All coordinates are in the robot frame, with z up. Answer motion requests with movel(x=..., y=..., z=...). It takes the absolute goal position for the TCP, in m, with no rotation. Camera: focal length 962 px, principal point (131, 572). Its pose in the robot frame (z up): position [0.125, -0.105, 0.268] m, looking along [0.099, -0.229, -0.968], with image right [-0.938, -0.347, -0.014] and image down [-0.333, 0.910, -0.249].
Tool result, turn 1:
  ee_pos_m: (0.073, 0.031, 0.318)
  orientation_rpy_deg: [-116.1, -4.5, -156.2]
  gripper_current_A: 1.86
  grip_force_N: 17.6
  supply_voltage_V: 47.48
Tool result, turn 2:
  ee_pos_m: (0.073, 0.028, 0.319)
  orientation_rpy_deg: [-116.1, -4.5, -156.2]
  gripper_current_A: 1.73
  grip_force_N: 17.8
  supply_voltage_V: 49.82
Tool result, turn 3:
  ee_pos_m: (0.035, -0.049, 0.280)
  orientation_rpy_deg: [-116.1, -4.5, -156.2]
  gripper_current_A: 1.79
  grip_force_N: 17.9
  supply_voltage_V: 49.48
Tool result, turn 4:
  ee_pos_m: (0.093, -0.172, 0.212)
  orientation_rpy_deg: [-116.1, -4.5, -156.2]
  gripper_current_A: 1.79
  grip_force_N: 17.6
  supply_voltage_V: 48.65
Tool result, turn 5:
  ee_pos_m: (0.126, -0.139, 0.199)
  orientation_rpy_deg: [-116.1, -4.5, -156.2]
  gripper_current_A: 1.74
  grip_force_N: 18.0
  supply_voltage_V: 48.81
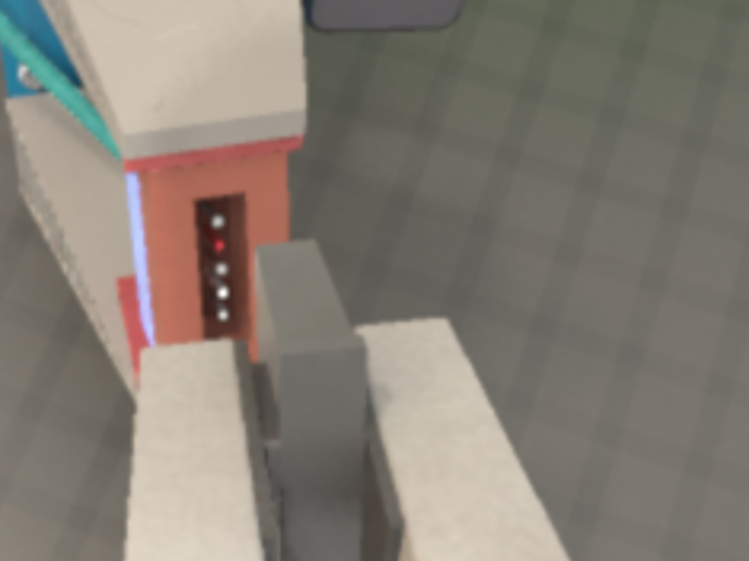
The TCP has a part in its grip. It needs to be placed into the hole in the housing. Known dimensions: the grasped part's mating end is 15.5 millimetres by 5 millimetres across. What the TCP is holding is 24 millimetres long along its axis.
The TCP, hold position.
movel(x=0.126, y=-0.139, z=0.199)
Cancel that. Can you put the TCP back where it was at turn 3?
movel(x=0.035, y=-0.049, z=0.280)
